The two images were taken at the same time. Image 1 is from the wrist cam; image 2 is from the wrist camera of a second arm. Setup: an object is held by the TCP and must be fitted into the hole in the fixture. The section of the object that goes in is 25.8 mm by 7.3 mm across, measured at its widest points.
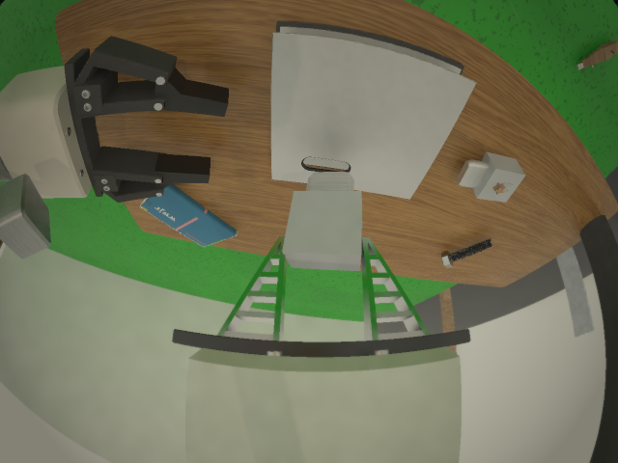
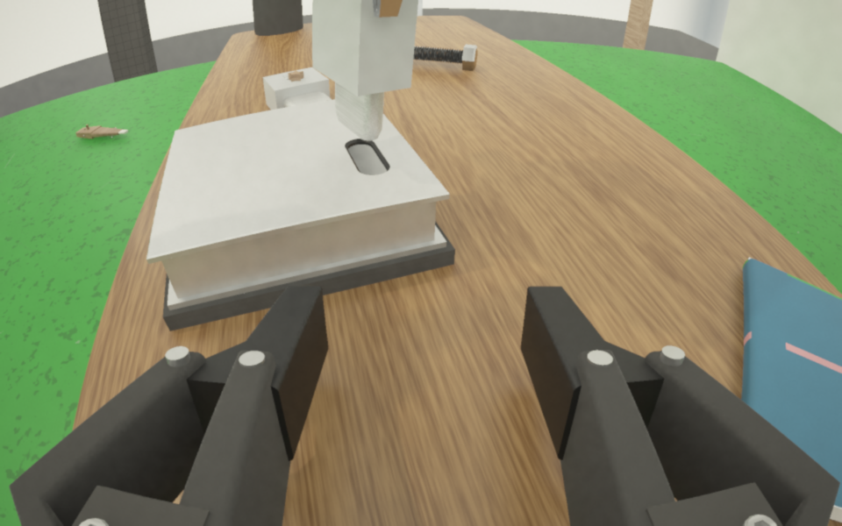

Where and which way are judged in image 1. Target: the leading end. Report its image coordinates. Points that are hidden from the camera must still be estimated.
[331, 175]
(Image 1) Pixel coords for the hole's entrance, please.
[326, 166]
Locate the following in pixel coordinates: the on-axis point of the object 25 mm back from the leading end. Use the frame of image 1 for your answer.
[327, 212]
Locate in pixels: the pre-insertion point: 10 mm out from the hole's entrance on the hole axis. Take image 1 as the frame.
[325, 177]
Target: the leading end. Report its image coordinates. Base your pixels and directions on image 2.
[357, 127]
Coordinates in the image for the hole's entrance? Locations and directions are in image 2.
[366, 155]
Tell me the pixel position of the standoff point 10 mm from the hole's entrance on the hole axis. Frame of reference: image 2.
[365, 129]
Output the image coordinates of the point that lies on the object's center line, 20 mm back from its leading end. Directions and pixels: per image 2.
[358, 72]
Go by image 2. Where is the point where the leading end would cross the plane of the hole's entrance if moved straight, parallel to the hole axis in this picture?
[358, 152]
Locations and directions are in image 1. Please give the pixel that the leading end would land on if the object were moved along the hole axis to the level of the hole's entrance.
[331, 164]
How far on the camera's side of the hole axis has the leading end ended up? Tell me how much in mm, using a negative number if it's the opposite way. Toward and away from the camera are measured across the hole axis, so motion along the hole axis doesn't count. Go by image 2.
-2.3
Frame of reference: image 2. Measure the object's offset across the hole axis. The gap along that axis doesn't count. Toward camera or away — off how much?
2.3 mm away from the camera.
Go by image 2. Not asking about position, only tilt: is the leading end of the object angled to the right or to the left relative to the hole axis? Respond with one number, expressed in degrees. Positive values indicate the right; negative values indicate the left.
-3.8
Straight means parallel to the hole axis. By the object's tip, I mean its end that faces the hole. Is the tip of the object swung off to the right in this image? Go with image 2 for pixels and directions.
No.
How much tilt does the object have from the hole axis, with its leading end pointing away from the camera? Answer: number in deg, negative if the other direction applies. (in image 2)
1.2
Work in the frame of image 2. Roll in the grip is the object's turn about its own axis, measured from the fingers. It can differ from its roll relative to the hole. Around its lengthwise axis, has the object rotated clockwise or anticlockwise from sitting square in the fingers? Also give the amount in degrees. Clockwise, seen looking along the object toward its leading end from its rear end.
8.4° anticlockwise
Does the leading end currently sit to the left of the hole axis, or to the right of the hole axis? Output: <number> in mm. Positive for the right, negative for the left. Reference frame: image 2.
-2.6
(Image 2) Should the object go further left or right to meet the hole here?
right
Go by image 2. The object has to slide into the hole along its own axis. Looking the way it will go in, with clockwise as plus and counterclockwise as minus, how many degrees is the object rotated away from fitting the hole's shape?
-14.2°
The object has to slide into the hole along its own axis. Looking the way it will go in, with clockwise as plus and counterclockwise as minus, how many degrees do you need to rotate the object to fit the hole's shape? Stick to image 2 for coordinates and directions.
+14.2°
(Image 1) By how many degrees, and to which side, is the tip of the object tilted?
2.5° to the right
